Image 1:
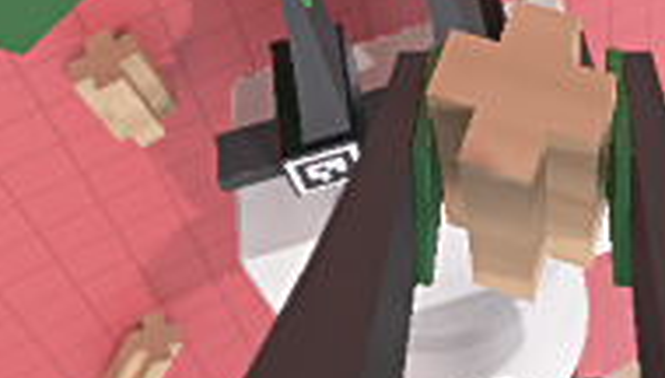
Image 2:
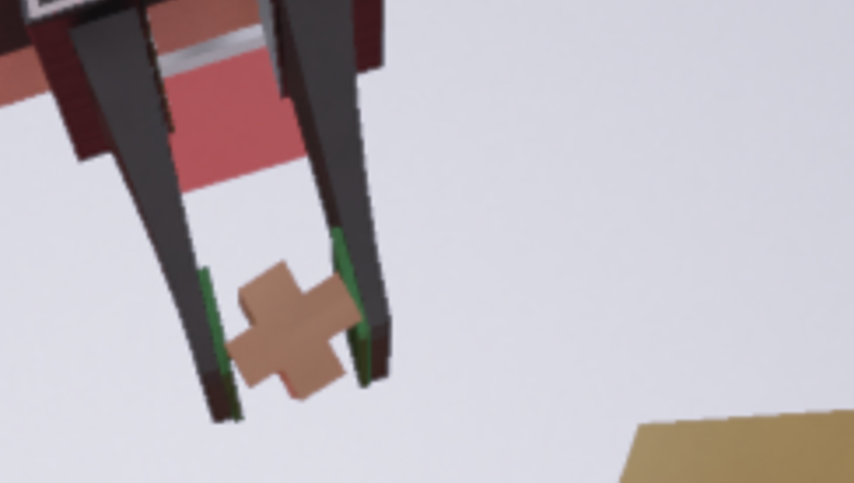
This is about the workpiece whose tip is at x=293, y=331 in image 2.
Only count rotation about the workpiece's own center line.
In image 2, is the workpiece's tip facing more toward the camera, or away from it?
toward
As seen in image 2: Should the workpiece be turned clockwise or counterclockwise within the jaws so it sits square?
clockwise
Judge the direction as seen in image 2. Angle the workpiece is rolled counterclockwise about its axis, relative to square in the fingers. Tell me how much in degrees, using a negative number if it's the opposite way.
16.7
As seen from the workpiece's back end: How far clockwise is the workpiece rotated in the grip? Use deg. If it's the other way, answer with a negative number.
16.7
